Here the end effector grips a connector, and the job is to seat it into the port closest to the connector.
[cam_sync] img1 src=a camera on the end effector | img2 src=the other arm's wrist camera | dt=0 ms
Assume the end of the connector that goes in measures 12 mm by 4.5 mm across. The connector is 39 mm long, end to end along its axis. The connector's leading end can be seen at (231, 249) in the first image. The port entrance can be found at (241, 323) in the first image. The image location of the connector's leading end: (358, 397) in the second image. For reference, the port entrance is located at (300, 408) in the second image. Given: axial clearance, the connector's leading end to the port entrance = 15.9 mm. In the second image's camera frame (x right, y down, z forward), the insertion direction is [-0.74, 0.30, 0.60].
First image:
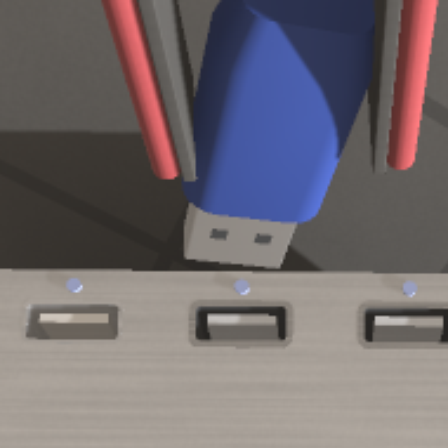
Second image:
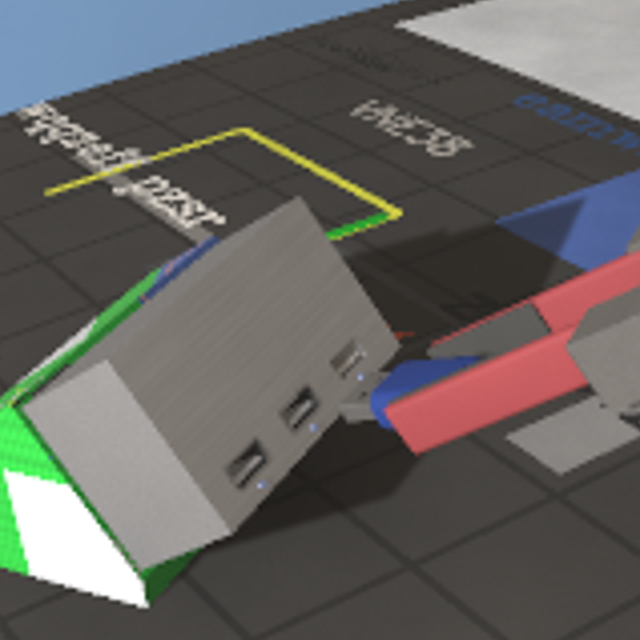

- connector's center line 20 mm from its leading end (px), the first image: (265, 137)
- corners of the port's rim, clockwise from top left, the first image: (196, 306), (286, 306), (285, 341), (195, 340)
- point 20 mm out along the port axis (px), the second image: (364, 379)
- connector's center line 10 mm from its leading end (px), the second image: (389, 395)
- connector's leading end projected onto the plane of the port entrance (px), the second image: (308, 419)
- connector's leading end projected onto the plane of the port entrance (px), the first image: (242, 302)
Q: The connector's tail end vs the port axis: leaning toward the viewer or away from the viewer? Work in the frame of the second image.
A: toward
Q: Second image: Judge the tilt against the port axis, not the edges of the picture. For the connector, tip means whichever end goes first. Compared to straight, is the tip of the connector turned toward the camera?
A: No
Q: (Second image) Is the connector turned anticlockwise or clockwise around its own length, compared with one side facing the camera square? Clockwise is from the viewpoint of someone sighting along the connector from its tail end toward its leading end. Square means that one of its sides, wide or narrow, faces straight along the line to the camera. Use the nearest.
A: anticlockwise
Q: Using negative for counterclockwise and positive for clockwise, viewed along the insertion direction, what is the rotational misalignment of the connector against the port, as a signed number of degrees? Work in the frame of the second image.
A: -3°
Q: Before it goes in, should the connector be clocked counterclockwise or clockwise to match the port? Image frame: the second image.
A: clockwise
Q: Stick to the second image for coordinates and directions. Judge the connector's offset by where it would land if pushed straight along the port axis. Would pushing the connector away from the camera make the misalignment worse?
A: Yes
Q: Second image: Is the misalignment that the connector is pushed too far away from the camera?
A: Yes
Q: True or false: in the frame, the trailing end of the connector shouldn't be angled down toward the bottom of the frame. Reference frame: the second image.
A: True
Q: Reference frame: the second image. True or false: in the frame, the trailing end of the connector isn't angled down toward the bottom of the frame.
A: False
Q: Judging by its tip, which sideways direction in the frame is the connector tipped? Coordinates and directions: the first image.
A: Left
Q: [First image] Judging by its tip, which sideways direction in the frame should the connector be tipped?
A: Right
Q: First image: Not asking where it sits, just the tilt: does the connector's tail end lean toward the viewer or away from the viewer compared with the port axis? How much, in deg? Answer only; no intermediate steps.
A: 7° away
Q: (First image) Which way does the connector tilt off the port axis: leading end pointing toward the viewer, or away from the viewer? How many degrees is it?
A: 7° toward
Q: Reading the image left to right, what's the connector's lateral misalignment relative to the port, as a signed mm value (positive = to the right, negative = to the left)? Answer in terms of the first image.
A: +1 mm
